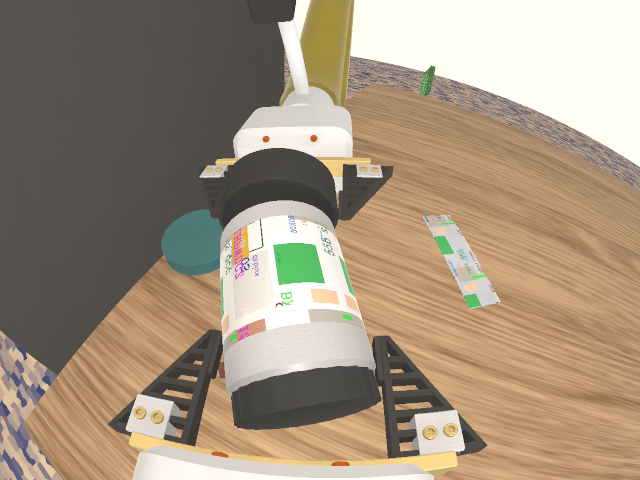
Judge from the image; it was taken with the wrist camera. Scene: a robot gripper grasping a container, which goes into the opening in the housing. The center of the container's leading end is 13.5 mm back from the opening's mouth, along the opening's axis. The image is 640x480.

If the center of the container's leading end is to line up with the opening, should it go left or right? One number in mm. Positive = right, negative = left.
-0.1
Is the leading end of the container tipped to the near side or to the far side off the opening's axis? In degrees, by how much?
far side, 7 degrees
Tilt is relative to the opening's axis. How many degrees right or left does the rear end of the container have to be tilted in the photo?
7° left.
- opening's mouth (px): [278, 221]
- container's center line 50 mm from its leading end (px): [291, 324]
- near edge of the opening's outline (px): [279, 181]
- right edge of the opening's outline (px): [334, 222]
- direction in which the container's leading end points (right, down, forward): [-0.21, -0.76, 0.61]
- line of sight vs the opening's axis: 53 degrees
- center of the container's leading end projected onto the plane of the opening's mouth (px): [278, 221]
